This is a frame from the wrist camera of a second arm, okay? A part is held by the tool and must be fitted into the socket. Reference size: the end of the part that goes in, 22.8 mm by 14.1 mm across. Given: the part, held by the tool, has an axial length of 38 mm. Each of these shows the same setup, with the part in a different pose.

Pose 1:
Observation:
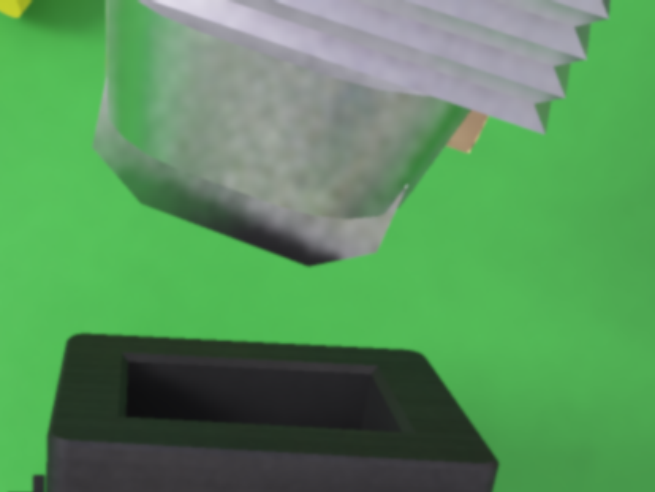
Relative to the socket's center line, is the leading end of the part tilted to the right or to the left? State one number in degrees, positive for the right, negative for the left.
-12
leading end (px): [238, 210]
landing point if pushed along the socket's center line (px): [219, 388]
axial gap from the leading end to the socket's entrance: 15.9 mm

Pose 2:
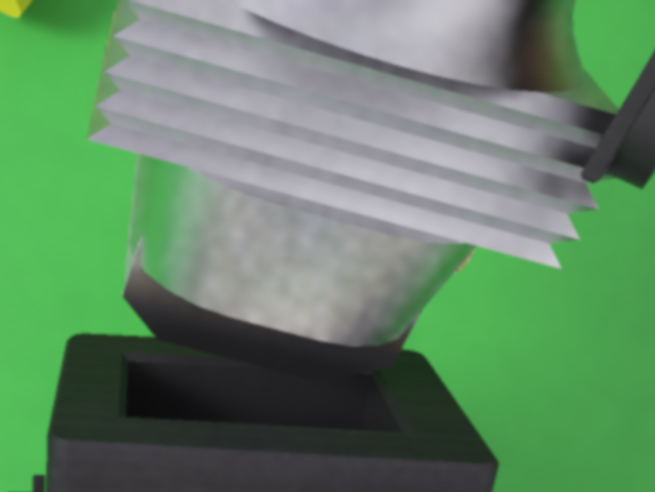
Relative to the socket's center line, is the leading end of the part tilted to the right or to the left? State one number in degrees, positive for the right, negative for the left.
-14
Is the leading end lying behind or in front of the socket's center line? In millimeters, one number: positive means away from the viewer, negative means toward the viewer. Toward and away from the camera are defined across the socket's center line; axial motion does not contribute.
1.2
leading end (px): [236, 333]
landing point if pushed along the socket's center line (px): [230, 382]
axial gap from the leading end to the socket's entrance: 4.7 mm

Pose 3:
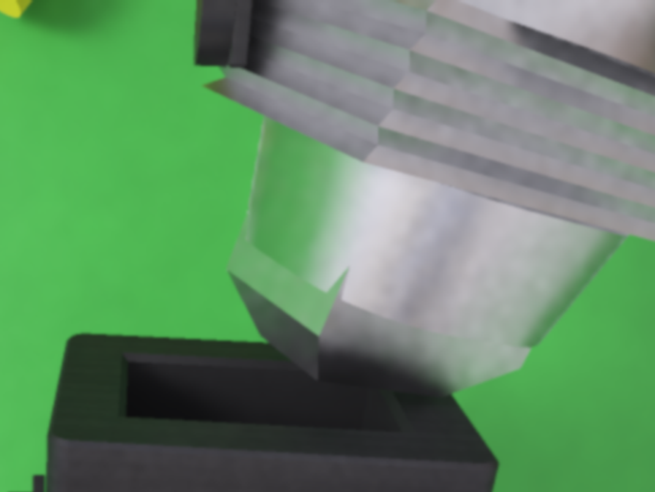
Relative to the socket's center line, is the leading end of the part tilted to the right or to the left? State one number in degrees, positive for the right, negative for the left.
-15
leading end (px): [350, 366]
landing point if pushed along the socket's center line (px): [346, 393]
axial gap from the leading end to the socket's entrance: 2.5 mm

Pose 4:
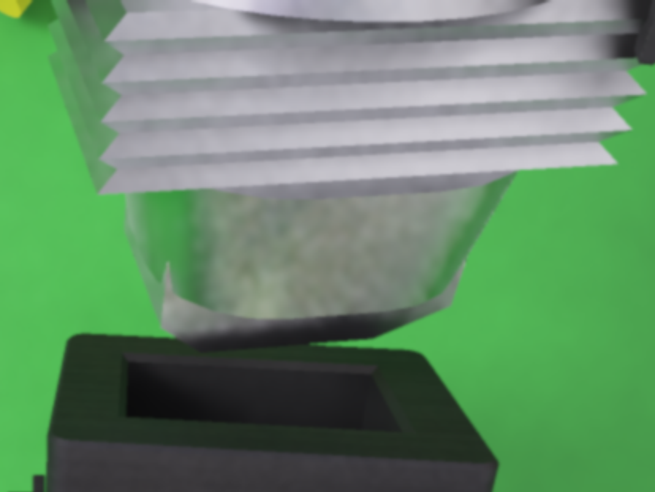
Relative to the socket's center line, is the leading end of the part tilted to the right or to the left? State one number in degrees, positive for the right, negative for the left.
-3
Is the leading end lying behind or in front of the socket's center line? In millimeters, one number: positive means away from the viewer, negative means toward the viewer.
-3.1
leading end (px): [271, 314]
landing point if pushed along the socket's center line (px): [260, 402]
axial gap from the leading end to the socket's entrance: 8.0 mm

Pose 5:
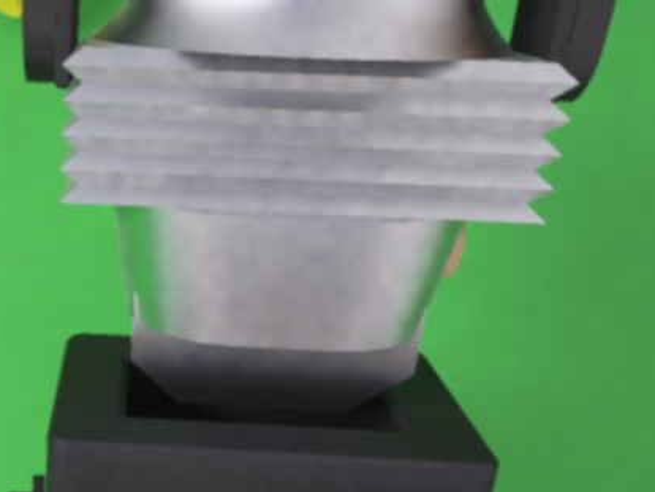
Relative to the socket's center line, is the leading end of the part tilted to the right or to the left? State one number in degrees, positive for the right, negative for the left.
0
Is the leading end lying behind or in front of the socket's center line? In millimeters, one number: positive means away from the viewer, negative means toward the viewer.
0.0
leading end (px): [256, 387]
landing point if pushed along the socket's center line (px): [256, 389]
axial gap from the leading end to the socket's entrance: 0.2 mm

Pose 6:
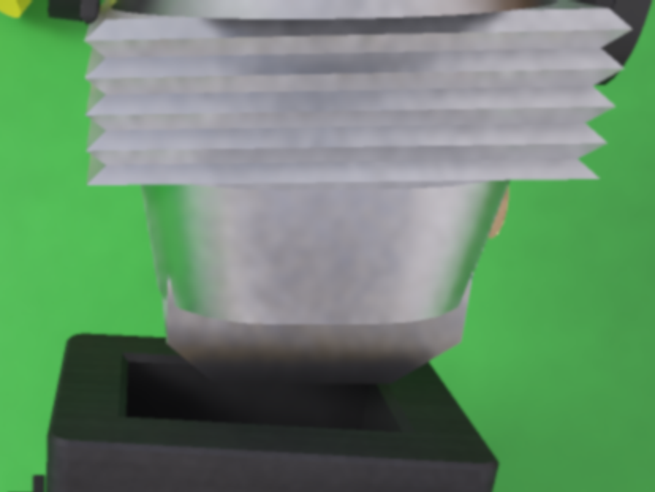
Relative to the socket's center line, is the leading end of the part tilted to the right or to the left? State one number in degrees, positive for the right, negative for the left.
2
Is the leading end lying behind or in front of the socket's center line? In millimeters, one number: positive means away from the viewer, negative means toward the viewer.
-1.3
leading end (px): [294, 363]
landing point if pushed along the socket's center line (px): [289, 398]
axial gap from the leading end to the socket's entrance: 3.3 mm

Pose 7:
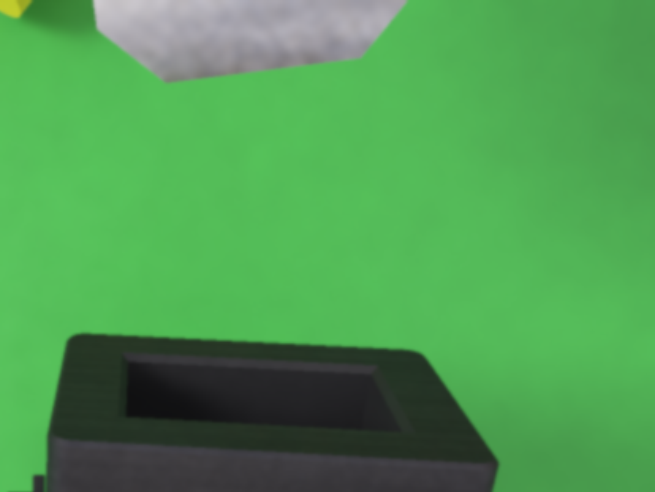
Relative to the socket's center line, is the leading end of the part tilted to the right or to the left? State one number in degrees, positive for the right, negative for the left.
10
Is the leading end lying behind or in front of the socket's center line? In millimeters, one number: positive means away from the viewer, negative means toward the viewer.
0.2
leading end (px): [265, 64]
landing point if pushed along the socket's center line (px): [230, 386]
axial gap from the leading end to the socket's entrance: 27.1 mm

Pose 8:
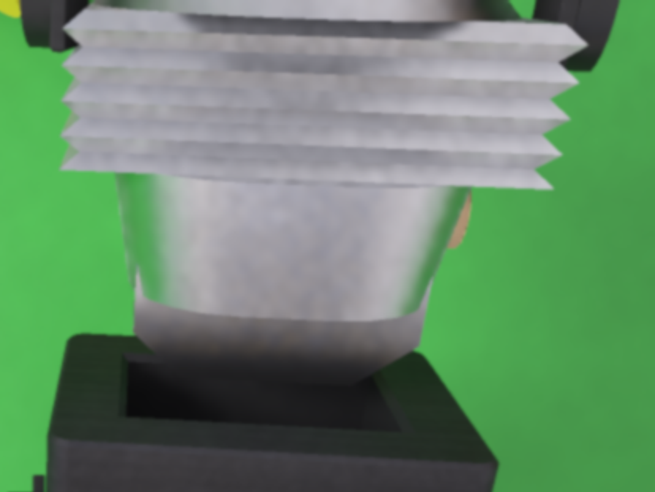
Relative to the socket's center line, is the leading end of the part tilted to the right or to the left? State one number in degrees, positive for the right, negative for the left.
0
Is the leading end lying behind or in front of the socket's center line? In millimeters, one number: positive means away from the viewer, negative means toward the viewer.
-0.1
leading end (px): [260, 363]
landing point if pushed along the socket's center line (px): [256, 389]
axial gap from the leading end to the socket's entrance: 2.5 mm
